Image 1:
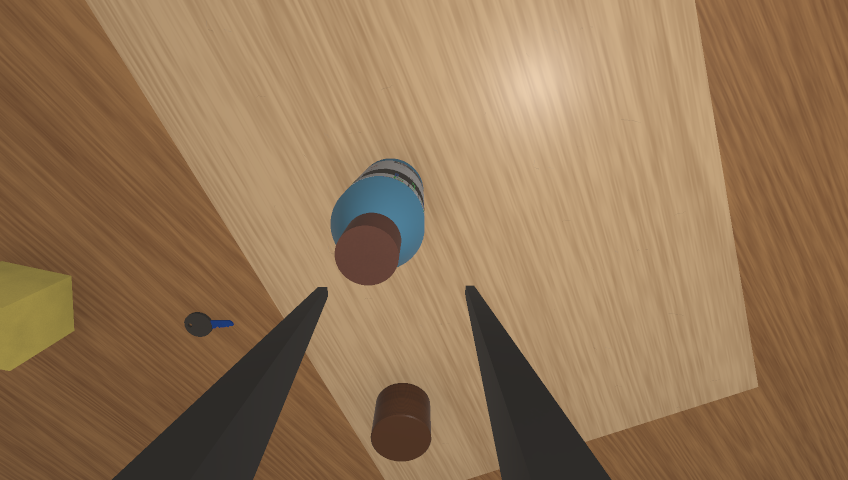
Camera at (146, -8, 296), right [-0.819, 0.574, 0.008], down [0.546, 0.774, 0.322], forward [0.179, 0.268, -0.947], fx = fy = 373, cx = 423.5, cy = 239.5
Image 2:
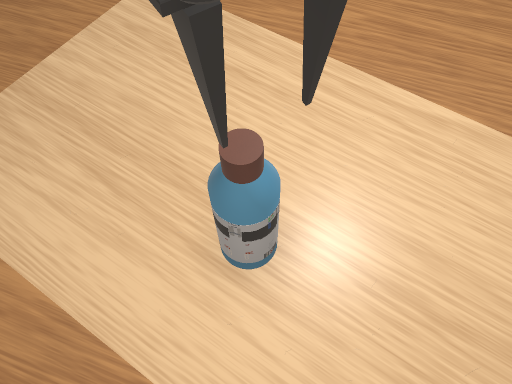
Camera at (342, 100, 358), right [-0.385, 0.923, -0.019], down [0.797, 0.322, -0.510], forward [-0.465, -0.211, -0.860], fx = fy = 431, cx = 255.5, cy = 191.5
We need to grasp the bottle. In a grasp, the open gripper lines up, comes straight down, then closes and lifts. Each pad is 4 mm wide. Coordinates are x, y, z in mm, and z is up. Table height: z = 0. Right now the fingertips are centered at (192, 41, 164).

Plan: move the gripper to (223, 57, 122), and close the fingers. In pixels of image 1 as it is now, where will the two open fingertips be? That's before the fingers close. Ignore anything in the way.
(321, 309) and (424, 308)

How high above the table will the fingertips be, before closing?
122 mm

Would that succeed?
No.
